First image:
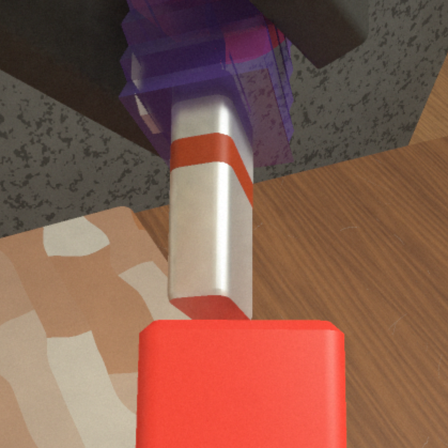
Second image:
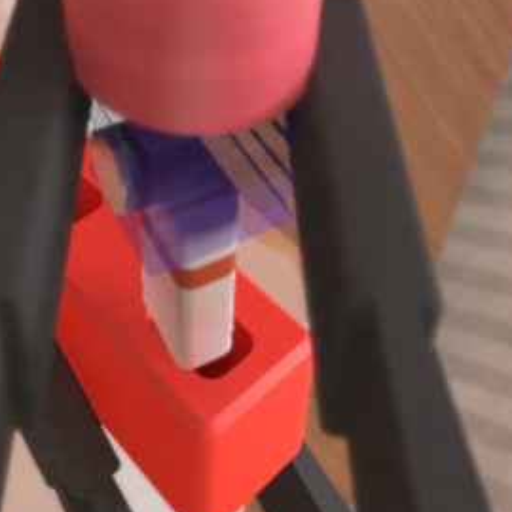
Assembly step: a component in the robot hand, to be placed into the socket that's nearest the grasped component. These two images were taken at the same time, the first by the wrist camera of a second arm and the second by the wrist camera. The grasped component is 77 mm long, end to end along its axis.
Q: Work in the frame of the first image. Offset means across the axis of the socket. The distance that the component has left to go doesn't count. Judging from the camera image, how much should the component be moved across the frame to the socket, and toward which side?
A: 2.5 mm toward the right

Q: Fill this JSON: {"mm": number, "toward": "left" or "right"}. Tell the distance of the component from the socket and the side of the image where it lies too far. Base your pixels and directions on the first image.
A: {"mm": 2.5, "toward": "left"}

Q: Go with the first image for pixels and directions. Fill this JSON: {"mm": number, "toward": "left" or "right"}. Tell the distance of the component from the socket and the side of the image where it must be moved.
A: {"mm": 2.5, "toward": "right"}
